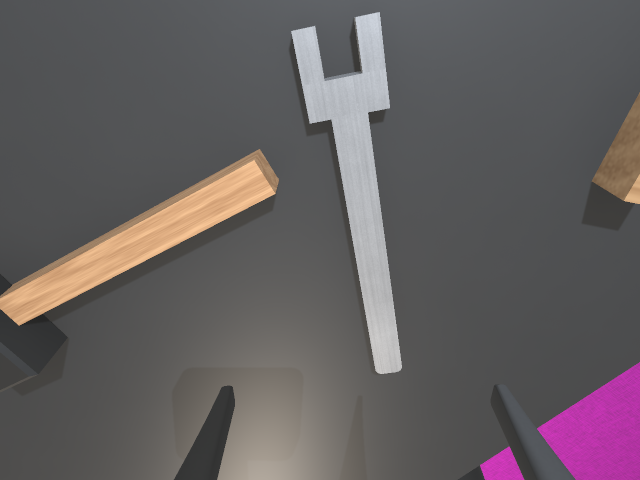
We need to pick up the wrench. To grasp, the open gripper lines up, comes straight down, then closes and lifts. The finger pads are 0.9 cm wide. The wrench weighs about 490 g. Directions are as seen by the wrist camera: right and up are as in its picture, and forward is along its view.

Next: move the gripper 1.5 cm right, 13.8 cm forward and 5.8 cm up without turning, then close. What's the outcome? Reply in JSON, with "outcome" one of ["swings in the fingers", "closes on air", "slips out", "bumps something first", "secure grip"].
{"outcome": "secure grip"}

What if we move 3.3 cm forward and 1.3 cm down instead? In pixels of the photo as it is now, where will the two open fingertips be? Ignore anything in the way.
[252, 397] and [455, 396]

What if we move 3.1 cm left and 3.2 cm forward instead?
[168, 362] and [372, 361]

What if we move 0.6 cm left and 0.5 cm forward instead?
[217, 388] and [465, 387]
